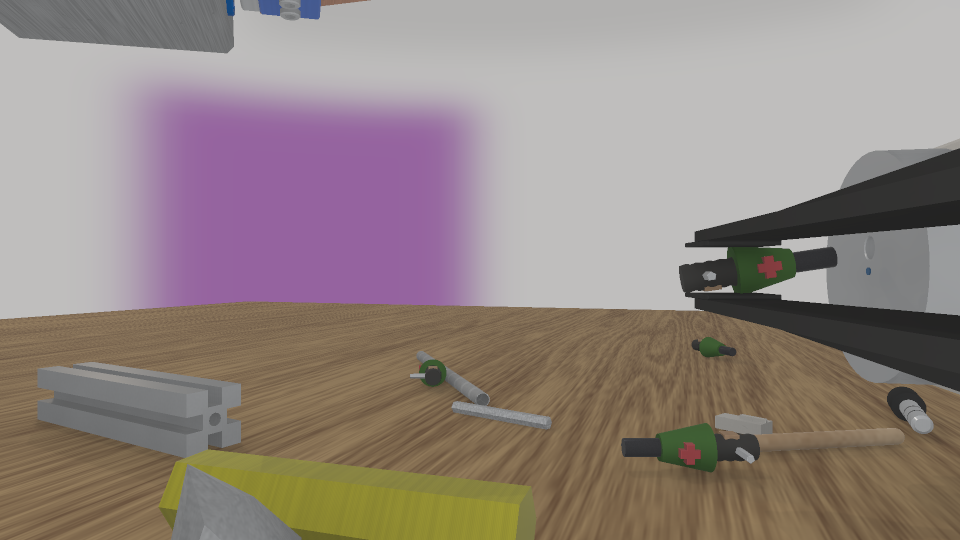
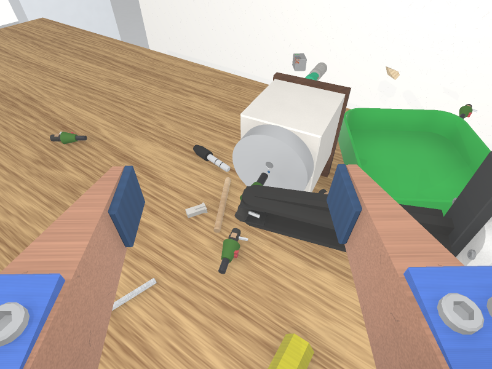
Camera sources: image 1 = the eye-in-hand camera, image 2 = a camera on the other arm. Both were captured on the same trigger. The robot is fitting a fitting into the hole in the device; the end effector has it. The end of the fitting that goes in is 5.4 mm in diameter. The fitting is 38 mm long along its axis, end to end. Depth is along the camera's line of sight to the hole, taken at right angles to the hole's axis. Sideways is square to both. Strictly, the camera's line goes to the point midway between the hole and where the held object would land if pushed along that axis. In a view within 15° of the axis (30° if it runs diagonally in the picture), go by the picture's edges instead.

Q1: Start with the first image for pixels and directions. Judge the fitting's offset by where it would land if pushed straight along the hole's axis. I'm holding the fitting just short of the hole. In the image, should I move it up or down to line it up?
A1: up
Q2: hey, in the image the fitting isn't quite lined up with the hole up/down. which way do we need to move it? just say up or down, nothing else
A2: up
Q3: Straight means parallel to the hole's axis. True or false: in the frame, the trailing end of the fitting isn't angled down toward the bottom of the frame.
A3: False
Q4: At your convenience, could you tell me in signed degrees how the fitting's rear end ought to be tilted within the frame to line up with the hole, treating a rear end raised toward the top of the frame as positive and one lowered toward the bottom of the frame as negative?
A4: +9°
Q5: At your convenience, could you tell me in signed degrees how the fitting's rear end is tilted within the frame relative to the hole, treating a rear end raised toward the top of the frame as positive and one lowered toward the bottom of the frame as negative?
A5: -9°
